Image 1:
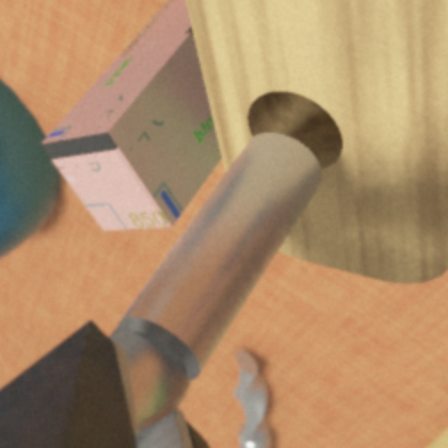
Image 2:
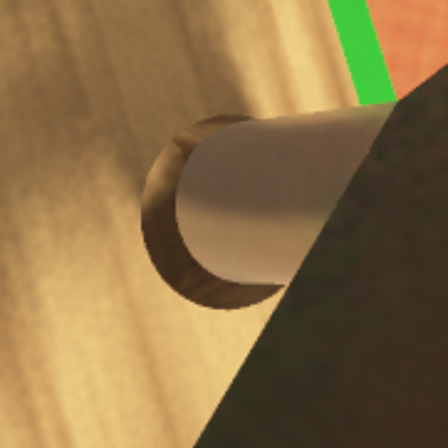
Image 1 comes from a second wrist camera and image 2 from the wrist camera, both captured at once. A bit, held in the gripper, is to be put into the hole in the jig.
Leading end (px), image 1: (286, 160)
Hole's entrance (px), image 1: (293, 132)
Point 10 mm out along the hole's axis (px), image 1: (263, 176)
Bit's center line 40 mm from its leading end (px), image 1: (145, 368)
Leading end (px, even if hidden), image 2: (243, 201)
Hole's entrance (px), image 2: (231, 211)
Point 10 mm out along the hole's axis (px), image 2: (288, 208)
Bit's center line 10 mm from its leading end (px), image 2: (303, 198)
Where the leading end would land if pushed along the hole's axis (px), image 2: (216, 203)
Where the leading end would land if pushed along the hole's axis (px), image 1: (300, 138)
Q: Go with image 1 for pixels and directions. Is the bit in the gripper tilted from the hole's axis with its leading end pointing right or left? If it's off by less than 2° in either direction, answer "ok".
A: ok
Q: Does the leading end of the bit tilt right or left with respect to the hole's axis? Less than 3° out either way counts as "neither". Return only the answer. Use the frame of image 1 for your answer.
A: neither
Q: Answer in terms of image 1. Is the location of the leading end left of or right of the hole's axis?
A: Right
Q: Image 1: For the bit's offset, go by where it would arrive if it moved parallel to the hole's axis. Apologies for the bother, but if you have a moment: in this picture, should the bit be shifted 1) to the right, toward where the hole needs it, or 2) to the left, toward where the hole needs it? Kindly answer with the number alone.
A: 2
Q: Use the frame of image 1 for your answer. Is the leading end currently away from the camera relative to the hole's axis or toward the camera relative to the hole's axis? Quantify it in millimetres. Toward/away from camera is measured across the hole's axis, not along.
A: Away, 0.4 mm
